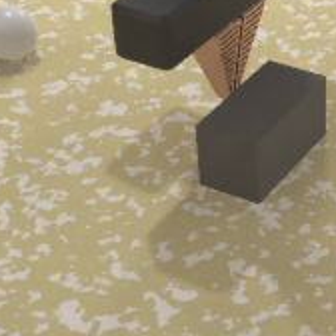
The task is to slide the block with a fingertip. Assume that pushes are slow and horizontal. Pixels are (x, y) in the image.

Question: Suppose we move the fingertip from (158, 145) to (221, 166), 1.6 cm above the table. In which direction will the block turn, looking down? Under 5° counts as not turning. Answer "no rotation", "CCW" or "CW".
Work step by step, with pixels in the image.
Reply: In the image, it goes mostly right.
The center of mass is at (263, 129). Projected to the push's height, it's at (264, 135).
The push's line passes below the center of mass.
Pushing right, below the center of mass, turns it counterclockwise.
Answer: CCW
